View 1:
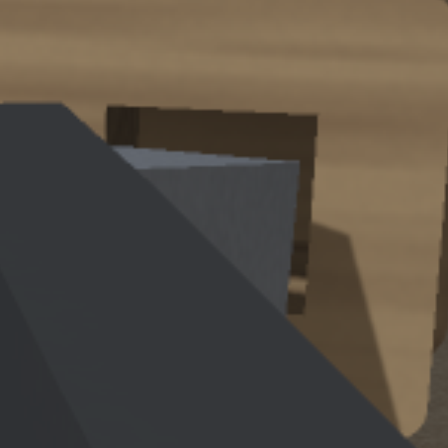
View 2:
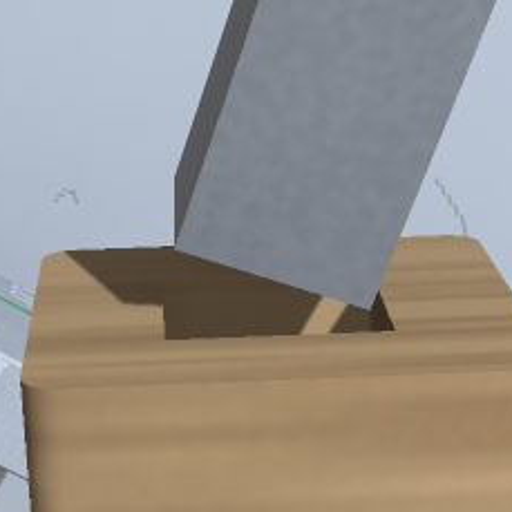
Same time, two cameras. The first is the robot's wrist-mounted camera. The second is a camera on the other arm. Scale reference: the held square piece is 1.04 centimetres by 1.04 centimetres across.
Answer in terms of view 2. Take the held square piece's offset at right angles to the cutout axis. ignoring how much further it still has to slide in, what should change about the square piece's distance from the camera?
make it closer
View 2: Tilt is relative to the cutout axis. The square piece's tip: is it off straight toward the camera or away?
Away, by 6°.
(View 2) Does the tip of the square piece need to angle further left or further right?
Further right
